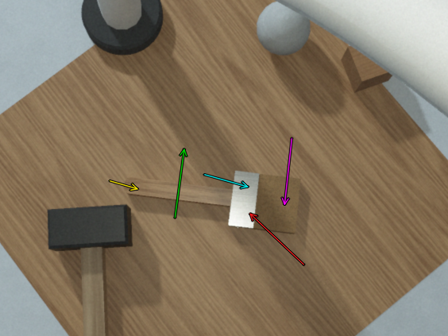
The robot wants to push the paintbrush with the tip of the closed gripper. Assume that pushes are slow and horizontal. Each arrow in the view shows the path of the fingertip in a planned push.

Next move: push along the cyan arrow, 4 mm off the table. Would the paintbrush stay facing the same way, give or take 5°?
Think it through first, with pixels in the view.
The push goes from (204, 174) to (247, 186).
In the view, it goes mostly right.
The center of mass is at (233, 198).
The push's line passes above the center of mass.
Pushing right, above the center of mass, turns it clockwise.
Answer: No.
